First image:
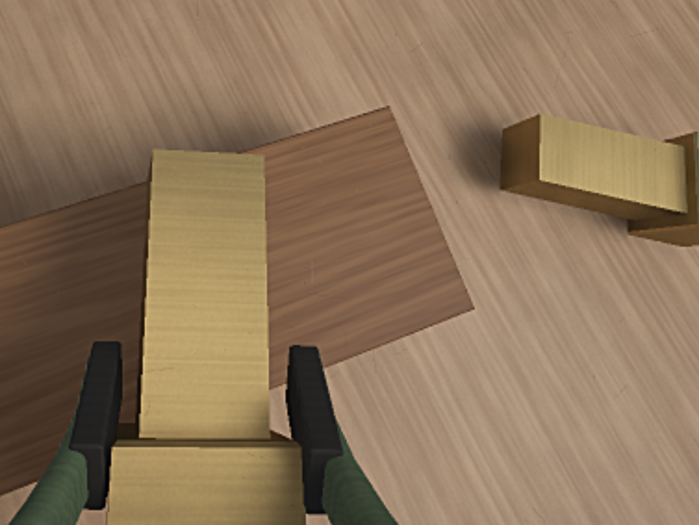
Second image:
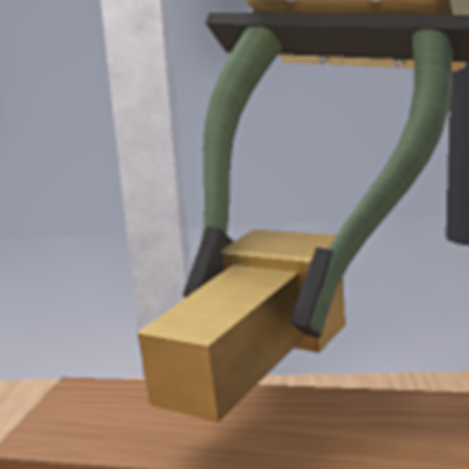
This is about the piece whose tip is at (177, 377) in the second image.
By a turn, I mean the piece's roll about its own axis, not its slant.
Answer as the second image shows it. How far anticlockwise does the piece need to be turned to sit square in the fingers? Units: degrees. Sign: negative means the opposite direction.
-6
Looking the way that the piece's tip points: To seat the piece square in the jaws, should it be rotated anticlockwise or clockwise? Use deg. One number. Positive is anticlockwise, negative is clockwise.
6
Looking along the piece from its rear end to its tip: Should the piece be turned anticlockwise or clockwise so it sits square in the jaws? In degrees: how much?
6° anticlockwise
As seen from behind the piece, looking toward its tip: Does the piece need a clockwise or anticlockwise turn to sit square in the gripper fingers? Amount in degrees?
6° anticlockwise
